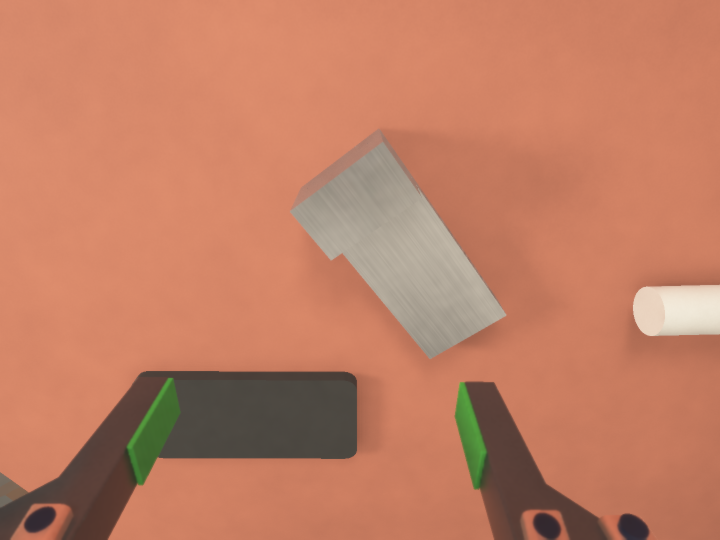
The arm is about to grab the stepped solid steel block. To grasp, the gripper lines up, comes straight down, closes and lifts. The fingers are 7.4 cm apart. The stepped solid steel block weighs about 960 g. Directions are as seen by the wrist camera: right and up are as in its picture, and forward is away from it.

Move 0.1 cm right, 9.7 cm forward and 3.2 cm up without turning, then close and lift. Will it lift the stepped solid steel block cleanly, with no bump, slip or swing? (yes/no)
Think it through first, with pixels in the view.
Open fingertips: (263, 271) and (414, 274)
Their height above the table: 2.3 cm
Way in: clear.
Between the pads: nothing. They close 0.5 cm short of it.
Answer: no

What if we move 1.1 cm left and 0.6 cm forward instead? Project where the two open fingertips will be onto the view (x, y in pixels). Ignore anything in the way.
(147, 388) and (412, 392)

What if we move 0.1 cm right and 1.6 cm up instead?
(181, 334) and (460, 338)

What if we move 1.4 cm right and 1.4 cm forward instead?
(245, 381) and (493, 384)

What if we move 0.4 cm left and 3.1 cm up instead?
(163, 278) and (443, 282)

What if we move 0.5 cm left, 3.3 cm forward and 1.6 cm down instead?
(201, 415) and (419, 418)

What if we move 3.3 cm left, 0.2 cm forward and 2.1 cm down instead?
(58, 470) and (334, 474)

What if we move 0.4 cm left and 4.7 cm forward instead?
(220, 358) and (418, 361)
